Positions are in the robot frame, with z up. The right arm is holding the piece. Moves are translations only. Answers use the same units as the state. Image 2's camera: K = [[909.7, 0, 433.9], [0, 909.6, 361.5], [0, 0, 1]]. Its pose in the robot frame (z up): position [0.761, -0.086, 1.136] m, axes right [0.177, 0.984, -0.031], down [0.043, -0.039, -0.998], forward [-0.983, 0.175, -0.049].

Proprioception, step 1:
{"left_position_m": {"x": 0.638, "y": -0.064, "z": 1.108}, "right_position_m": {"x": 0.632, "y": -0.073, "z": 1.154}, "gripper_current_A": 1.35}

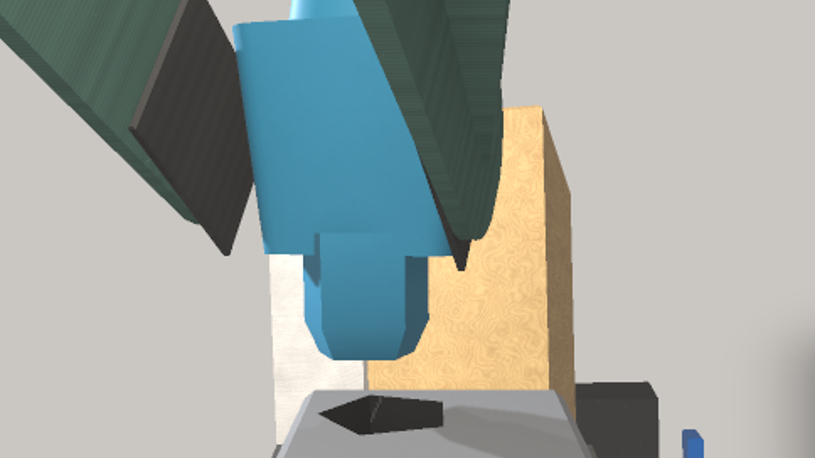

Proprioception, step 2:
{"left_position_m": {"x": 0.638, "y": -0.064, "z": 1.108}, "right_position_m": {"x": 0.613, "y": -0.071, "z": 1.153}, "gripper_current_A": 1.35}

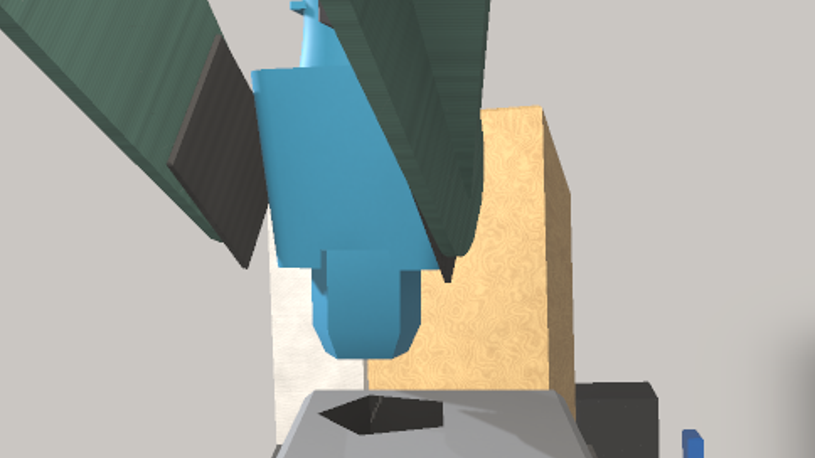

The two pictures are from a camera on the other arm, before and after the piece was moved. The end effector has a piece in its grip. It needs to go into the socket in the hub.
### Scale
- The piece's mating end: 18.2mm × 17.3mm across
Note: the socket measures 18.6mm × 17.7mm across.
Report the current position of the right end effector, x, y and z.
{"x": 0.613, "y": -0.071, "z": 1.153}
